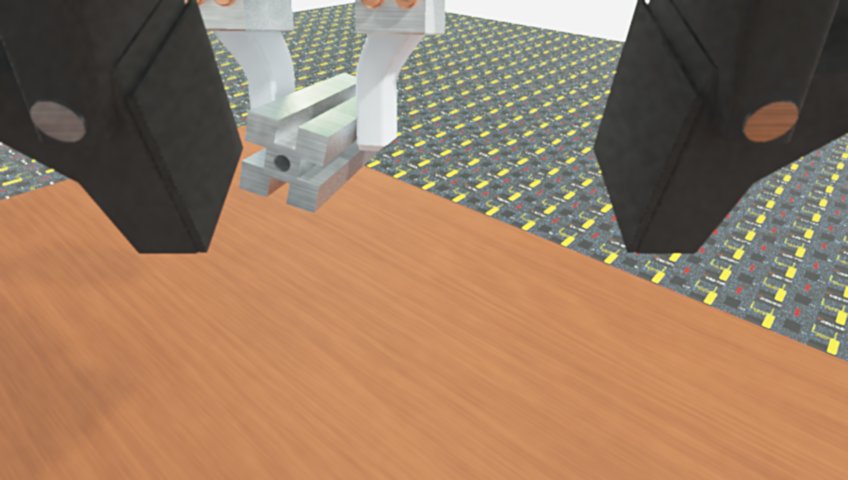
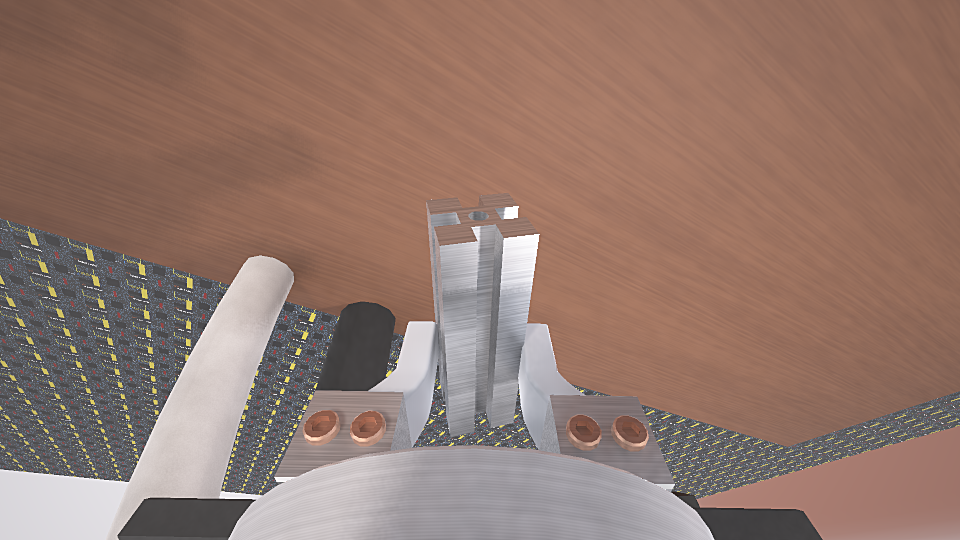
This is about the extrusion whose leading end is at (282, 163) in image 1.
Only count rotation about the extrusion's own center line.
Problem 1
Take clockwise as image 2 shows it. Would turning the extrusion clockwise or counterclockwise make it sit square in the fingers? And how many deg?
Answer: Clockwise, 15°

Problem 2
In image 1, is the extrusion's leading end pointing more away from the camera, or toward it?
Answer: Toward

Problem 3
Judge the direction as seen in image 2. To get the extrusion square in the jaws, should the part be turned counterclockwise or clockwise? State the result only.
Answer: Clockwise
